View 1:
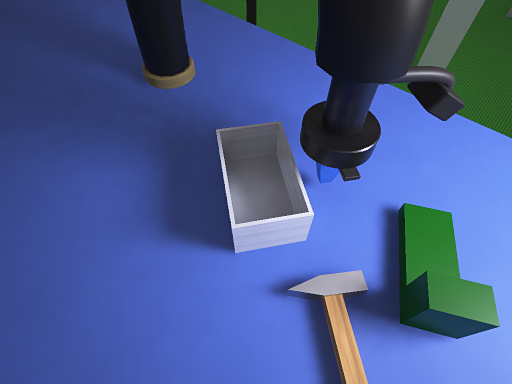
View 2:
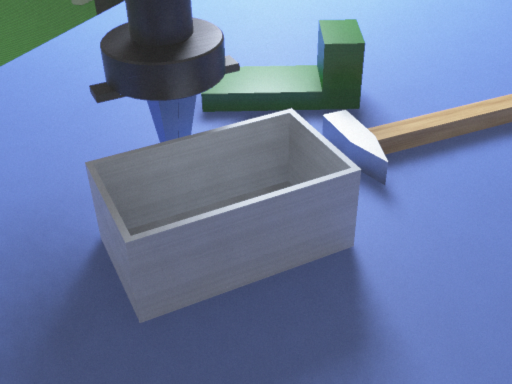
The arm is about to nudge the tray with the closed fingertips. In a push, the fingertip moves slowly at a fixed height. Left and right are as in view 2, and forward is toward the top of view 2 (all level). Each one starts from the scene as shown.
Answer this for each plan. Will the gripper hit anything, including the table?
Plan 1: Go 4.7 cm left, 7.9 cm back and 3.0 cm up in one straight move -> Yes.
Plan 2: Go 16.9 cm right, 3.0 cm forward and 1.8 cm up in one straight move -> No.
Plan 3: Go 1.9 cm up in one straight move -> No.
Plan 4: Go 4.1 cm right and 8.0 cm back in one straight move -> Yes.
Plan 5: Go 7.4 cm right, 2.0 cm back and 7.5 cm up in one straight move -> No.
